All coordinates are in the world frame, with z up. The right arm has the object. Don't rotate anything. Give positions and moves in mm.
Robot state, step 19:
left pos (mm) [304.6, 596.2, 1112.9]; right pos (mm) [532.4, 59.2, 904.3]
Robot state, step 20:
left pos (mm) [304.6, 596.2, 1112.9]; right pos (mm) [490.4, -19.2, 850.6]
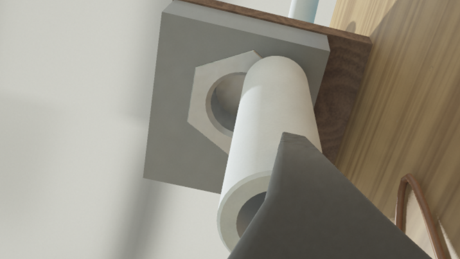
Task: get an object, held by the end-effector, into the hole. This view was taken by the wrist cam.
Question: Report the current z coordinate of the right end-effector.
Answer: 850.6
